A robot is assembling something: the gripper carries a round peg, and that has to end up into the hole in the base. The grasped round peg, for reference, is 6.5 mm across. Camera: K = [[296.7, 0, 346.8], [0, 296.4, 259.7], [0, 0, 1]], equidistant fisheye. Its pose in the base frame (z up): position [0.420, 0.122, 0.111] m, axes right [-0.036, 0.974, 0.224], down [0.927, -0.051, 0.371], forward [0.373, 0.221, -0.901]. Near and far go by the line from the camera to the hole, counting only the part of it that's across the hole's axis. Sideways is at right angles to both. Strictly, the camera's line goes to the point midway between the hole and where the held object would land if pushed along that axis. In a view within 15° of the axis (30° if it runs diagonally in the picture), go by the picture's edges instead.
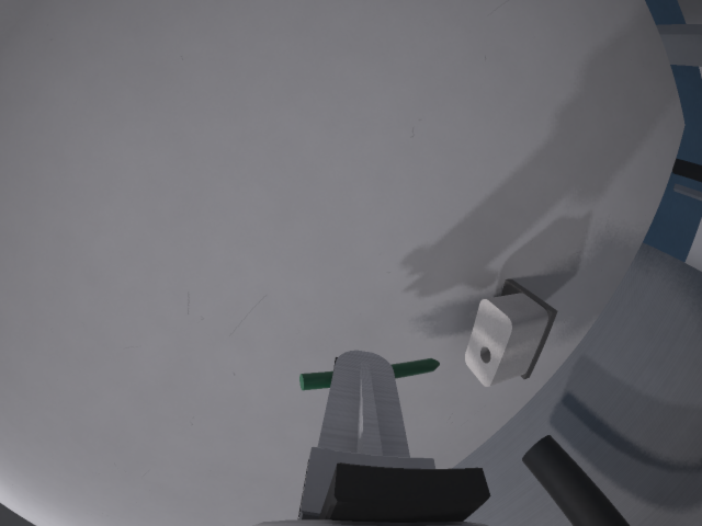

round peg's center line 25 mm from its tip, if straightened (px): (386, 373)
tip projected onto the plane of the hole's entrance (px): (483, 352)
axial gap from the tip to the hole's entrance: 27 mm
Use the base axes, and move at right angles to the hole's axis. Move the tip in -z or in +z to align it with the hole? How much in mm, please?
2 mm +z
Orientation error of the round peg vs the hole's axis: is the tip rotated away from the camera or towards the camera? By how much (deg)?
11° away
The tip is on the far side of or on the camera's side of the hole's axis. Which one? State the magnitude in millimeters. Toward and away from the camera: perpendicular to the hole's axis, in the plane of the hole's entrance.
1 mm to the far side
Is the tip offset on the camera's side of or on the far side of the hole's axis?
far side
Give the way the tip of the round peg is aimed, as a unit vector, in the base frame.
[0.14, 0.98, -0.12]
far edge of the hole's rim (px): (480, 356)
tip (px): (437, 363)
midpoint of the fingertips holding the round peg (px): (360, 369)
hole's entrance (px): (485, 355)
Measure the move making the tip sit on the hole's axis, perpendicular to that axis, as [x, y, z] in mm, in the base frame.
[-0.1, 0.0, 1.9]
